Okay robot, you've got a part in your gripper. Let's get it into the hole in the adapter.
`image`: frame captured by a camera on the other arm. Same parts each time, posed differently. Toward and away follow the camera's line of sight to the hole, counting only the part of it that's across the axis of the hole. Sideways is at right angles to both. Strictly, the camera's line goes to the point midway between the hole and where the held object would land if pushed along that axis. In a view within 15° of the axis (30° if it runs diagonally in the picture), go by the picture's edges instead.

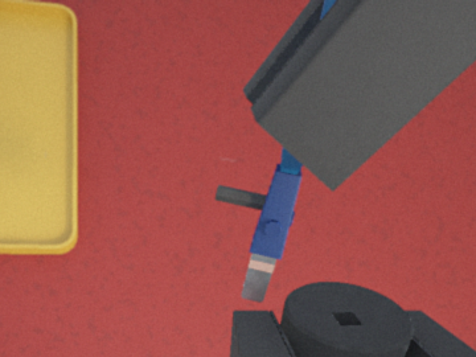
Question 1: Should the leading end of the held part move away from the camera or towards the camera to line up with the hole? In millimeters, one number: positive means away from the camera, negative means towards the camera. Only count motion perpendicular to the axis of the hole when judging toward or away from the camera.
8.6
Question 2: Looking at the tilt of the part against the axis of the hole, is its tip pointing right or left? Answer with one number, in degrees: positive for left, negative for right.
6
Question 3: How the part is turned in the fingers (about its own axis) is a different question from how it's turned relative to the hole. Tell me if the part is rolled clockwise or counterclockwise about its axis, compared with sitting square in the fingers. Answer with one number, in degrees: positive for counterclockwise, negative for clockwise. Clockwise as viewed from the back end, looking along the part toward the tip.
-11
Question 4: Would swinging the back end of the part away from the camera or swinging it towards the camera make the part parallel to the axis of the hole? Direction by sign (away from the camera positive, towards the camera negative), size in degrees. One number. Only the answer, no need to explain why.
-3
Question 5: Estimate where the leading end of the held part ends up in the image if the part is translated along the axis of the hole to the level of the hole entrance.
(248, 318)

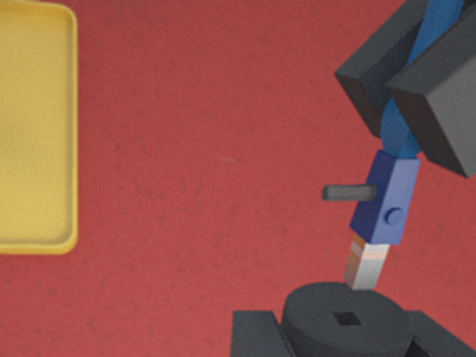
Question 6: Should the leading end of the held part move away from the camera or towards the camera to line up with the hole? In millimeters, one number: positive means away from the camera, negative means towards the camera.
0.0
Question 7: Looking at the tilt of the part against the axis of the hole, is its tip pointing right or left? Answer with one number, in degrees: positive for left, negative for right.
0
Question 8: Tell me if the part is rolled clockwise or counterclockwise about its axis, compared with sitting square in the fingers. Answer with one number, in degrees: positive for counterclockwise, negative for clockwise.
0
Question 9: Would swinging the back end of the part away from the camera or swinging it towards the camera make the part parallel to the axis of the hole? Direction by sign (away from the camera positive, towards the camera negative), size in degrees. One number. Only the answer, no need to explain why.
0
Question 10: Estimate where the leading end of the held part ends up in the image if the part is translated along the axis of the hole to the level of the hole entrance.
(346, 318)

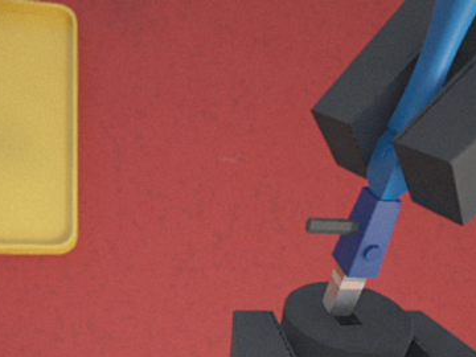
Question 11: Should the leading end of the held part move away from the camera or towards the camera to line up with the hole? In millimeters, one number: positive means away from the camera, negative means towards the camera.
1.7
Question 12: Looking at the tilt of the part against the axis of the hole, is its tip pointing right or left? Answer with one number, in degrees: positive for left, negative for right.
4
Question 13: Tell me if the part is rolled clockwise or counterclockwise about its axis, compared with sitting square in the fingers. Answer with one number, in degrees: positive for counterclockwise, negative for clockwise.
-22
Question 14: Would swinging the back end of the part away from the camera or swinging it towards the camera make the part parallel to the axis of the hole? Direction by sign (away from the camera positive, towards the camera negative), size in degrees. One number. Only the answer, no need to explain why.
2
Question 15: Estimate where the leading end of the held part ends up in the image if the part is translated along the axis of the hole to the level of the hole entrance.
(332, 318)
